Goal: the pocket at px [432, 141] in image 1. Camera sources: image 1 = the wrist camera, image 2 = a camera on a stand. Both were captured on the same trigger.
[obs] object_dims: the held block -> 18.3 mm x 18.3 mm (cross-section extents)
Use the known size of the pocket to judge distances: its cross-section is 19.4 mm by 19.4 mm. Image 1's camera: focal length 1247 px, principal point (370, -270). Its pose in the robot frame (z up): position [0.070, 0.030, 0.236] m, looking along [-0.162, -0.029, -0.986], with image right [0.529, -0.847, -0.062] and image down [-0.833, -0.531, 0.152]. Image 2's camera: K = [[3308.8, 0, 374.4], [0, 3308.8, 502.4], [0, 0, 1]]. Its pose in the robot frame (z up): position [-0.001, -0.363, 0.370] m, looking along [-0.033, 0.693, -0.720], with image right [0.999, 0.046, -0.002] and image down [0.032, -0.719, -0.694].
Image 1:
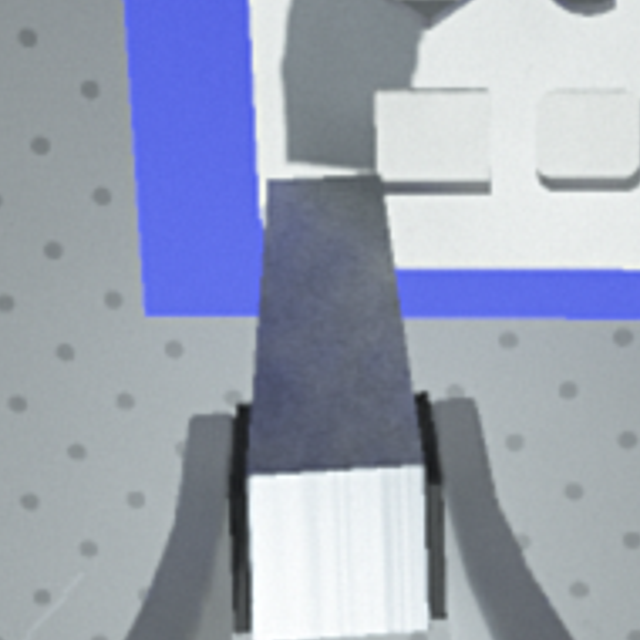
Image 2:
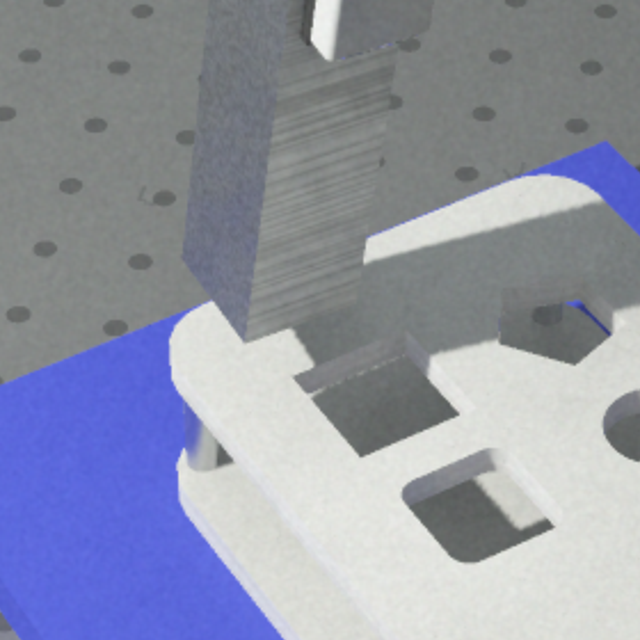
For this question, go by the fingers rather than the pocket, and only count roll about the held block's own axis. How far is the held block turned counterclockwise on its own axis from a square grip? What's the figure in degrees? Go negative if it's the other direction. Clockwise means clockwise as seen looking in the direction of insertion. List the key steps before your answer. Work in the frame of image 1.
Across its tip, its midline runs from (269, 234) to (383, 227)
Square in the fingers, that would run from (269, 234) to (383, 227)
So it's rolled about 0°
=> 0
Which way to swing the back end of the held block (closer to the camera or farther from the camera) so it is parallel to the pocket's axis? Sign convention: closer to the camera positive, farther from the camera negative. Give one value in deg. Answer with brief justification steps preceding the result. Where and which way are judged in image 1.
Tip at (326, 231)
50 mm back along its center line: (334, 430)
If it were straight, that would be at (286, 458)
The difference has a component of 31.3 px closer to the camera
At about 7.46 px/mm, that's 31.3 / 7.46 = 4.2 mm
Its back end leans asin(4.2 / 50) = 5° that way, so its tip points farther from the camera
=> -5
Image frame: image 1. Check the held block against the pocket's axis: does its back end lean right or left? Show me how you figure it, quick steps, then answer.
Tip at (326, 231)
50 mm back along its center line: (334, 430)
If it were straight, that would be at (286, 458)
The difference has a component of 44.3 px right
At about 8.32 px/mm, that's 44.3 / 8.32 = 5.3 mm
Its back end leans asin(5.3 / 50) = 6° that way, so its tip points left
=> Right
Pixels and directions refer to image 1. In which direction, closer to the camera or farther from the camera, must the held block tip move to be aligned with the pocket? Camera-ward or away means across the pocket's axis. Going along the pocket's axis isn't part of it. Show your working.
Image 1: tip at (326, 231), pocket at (432, 141)
Image 2: tip at (268, 282), pocket at (383, 392)
Let g be the gap along the axis, d the offset away from image 1's camera, and s the offset to the right in image 1
s ≈ -15.7 mm
In image 1 it looks 14.3 mm out along the axis: 0.45 g + 0.89 d + 0.07 s = 14.3
In image 2 it looks 15.7 mm out along the axis: 0.72 g - 0.28 d - 0.64 s = 15.7
Solving: g = 12.2 mm, d = 11.1 mm
=> Closer
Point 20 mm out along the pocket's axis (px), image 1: (430, 204)
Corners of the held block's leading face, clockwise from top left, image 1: (266, 178), (382, 172), (385, 282), (271, 289)
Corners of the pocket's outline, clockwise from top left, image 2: (291, 376), (405, 328), (476, 408), (360, 458)
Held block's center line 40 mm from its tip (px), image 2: (296, 75)
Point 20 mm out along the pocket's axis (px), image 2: (383, 289)
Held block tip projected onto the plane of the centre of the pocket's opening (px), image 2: (270, 345)
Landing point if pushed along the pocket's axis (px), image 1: (333, 191)
